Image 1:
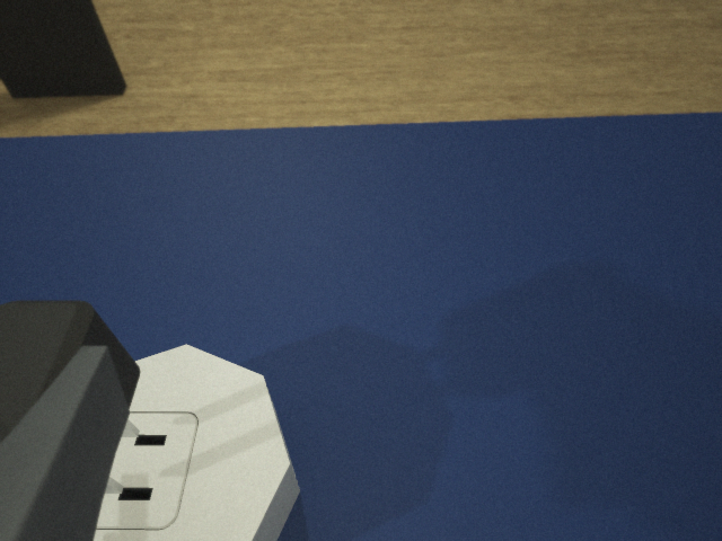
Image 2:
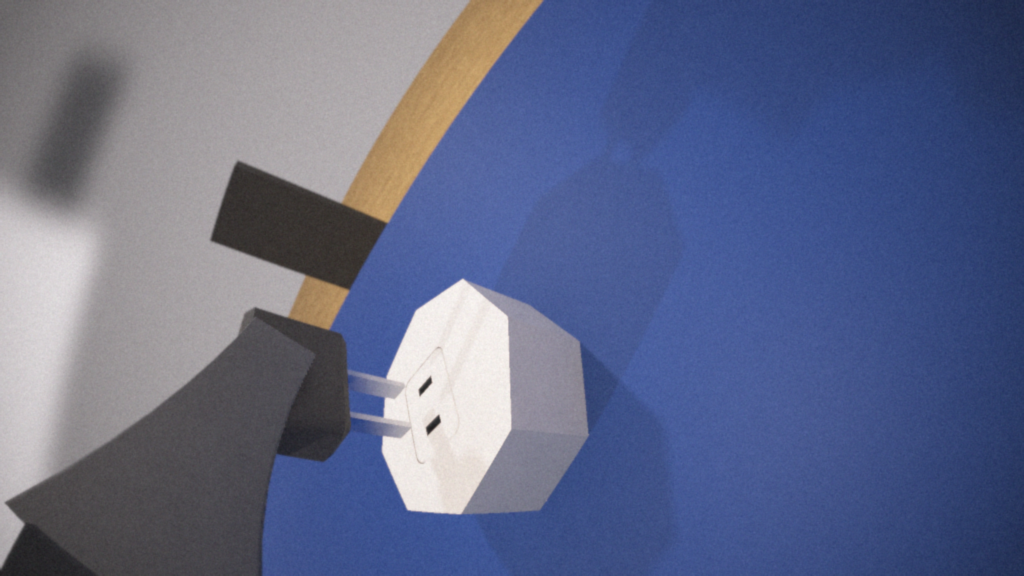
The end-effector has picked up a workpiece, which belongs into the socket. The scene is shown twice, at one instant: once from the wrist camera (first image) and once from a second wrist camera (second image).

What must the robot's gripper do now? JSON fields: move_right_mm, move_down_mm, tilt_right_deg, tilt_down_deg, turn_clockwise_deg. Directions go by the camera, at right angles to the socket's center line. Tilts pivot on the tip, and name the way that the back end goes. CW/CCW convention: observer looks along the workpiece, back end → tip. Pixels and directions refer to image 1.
{"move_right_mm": 3.6, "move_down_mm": -0.7, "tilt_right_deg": 0, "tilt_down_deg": 0, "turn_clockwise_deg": 0}

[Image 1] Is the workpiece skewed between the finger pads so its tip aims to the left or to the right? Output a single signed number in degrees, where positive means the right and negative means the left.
0
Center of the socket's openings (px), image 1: (143, 466)
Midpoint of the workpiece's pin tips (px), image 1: (118, 461)
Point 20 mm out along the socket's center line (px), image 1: (110, 437)
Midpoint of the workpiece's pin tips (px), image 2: (403, 410)
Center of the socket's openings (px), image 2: (429, 405)
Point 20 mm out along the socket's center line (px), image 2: (361, 391)
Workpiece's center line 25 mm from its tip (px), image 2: (314, 392)
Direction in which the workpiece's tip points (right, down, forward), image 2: [0.74, 0.30, 0.60]
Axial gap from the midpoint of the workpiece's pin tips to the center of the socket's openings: 6.1 mm
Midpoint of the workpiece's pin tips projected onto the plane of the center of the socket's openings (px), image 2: (423, 413)
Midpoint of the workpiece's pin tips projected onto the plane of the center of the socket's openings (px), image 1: (128, 469)
